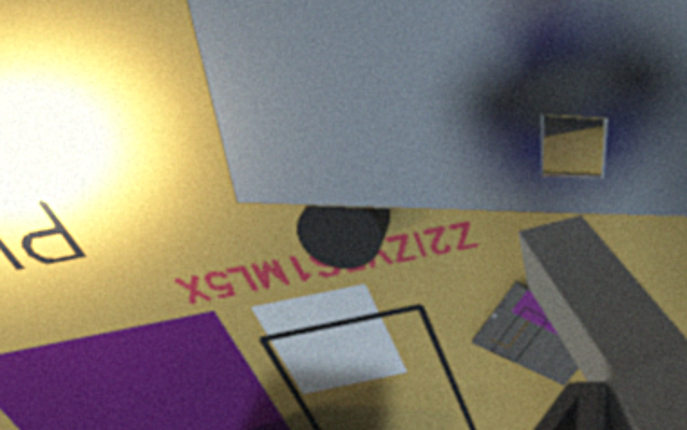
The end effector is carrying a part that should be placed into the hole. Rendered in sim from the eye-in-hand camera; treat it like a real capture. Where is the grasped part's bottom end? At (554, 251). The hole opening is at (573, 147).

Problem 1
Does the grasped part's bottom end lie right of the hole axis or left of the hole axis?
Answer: Left

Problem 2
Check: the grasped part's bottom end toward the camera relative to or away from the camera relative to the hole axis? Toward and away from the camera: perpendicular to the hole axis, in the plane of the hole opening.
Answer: Away

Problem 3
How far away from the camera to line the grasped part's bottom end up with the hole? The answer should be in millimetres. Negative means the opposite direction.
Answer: -4.9

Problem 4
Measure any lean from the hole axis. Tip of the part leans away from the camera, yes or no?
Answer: No

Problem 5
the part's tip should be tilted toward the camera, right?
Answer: no

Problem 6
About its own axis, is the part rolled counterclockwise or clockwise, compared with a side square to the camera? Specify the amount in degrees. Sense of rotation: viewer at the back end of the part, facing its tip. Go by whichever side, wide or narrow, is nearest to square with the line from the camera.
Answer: Clockwise, 23.4°

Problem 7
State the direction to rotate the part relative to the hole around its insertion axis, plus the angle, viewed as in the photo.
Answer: clockwise, 8.7°

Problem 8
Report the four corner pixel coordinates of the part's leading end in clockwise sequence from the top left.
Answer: (518, 231), (581, 214), (587, 269), (528, 286)

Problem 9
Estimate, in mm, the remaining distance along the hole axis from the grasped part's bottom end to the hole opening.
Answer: 36.4 mm

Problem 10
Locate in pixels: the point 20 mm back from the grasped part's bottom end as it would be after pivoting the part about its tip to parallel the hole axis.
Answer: (557, 314)

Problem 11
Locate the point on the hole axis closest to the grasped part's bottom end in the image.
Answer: (584, 223)

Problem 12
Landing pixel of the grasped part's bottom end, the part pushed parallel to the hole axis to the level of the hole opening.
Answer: (550, 170)

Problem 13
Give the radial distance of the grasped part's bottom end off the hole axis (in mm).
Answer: 7.4 mm

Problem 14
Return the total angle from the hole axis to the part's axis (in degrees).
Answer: 18.1°
